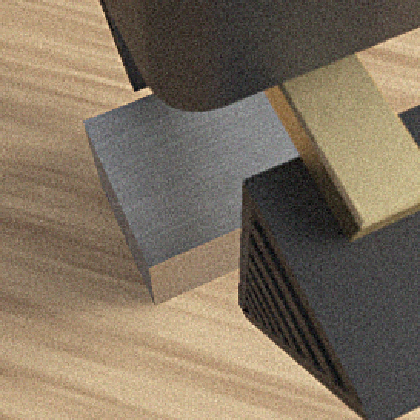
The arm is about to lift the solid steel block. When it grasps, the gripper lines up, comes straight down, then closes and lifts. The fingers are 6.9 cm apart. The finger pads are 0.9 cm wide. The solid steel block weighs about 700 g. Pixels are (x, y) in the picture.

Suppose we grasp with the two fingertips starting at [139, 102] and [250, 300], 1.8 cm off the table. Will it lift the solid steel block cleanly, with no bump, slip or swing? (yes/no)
yes
